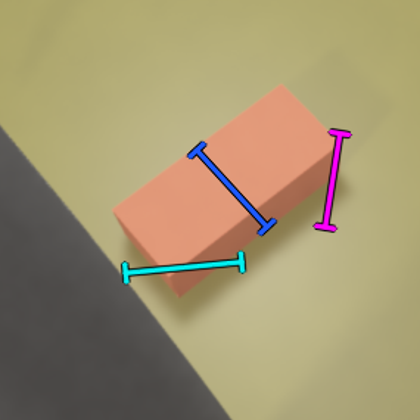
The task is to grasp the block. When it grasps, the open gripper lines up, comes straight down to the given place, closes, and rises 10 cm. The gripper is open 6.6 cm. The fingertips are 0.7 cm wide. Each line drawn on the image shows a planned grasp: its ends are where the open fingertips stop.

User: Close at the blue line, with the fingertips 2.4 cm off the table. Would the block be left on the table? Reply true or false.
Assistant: false
